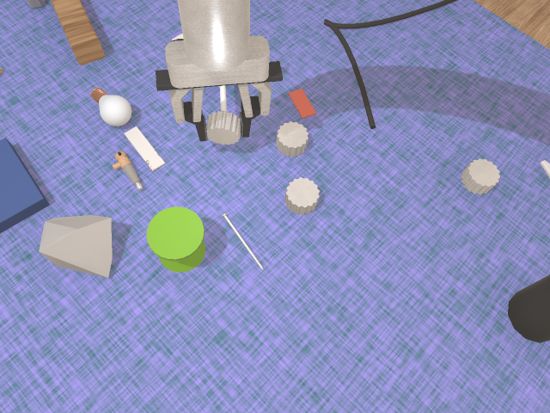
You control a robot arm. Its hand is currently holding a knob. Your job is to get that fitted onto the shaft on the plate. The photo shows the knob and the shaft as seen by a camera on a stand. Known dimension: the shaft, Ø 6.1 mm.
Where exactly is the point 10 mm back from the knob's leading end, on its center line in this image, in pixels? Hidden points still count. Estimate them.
[223, 129]

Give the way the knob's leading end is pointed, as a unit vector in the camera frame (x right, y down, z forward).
[0.09, -0.93, 0.35]

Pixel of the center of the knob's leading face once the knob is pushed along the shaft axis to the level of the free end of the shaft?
[224, 108]

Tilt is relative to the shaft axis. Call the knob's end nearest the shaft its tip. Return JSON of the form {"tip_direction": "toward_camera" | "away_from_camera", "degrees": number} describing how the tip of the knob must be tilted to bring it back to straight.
{"tip_direction": "away_from_camera", "degrees": 5}

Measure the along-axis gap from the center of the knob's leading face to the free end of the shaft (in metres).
0.0146

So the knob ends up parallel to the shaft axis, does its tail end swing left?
No

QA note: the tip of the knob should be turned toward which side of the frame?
Left

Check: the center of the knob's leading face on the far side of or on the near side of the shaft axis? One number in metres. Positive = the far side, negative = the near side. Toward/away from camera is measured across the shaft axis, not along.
-0.0066

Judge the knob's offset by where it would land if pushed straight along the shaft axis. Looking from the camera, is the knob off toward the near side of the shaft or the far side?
Near side

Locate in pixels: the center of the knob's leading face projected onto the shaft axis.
[224, 124]

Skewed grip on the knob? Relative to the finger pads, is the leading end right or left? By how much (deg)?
13° right

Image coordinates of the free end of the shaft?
[223, 112]

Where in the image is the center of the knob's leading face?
[224, 120]
